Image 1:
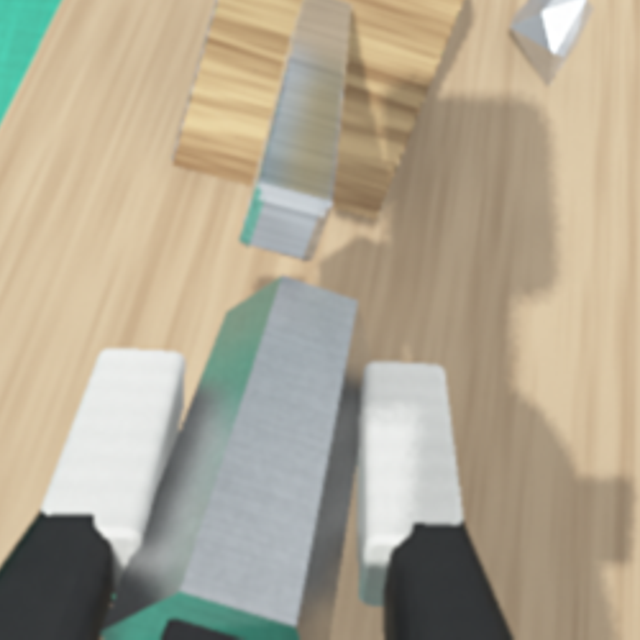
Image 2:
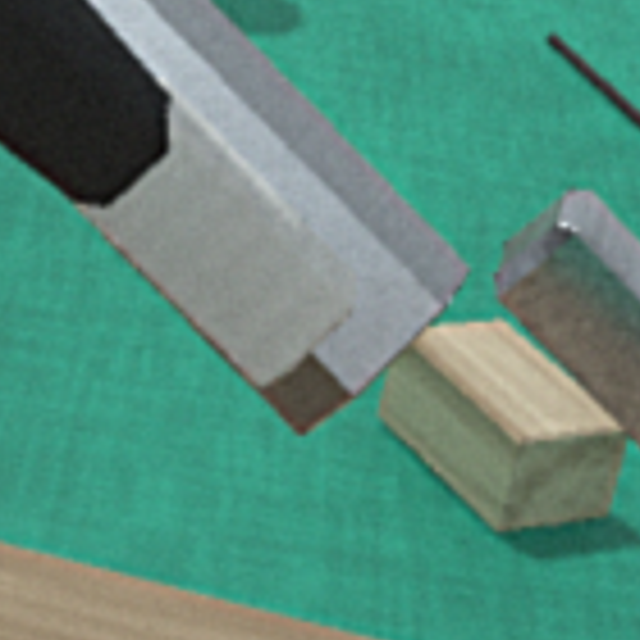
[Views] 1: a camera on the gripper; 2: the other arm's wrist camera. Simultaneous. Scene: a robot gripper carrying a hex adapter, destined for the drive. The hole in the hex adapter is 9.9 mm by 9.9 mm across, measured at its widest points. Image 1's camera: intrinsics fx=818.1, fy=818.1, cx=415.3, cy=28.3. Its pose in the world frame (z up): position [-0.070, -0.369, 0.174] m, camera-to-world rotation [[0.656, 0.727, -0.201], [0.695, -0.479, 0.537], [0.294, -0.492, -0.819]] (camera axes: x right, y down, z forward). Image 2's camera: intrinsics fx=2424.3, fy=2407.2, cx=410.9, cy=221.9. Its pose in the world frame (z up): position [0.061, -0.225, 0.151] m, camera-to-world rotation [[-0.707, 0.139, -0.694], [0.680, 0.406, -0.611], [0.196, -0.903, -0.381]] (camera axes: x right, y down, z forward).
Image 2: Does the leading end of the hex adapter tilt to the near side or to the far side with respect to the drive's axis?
near side
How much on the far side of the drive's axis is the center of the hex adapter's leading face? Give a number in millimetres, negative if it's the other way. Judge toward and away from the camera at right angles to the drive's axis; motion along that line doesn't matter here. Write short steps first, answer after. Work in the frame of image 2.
Image 2: leading end at (388, 354), drive at (532, 231)
Image 1: leading end at (300, 334), drive at (283, 230)
Let g be the gap along the axis, d the offset away from image 2's camera, and s the offset to the right in image 2
s ≈ -15.4 mm
In image 2 it looks 0.8 mm out along the axis: 0.98 g + 0.2 d + 0.01 s = 0.8
In image 1 it looks 4.4 mm across the axis (right is positive): -0.97 d - 0.24 s = 4.4
Solving: g = 1.1 mm, d = -0.7 mm
=> -0.7
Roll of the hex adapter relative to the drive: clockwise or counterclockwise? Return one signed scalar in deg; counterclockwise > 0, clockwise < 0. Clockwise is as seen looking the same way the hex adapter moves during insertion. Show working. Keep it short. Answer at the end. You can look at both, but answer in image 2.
Across its leading end, its midline runs from (318, 416) to (460, 290)
Matched to the drive, that would run from (317, 416) to (460, 289)
So it's rolled about 1° clockwise
=> -1
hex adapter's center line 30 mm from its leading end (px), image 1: (236, 572)
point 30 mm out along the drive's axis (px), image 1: (245, 444)
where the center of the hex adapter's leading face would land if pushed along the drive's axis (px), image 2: (397, 363)
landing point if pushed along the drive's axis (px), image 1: (301, 328)
